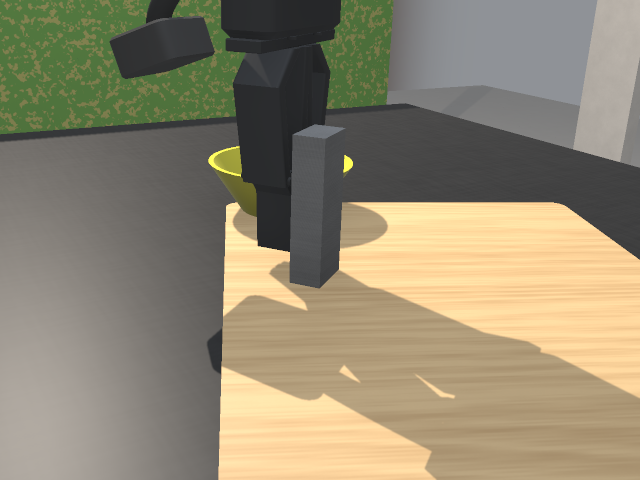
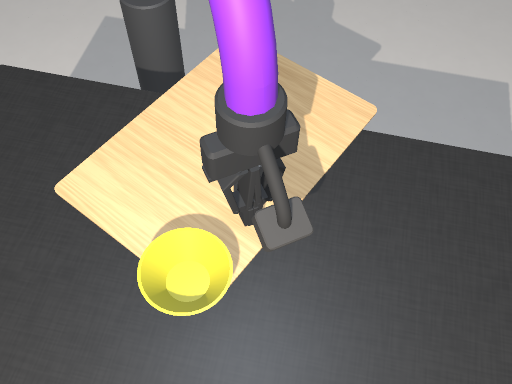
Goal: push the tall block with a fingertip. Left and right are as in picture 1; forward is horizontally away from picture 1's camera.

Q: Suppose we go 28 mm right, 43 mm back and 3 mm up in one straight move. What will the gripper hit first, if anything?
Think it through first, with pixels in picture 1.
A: Path of the gripper's tip: [281, 243] to [330, 268]
Height above the table: 12 mm to 15 mm
After 3 mm, a finger hits the tall block at [312, 174].
Answer: The tall block
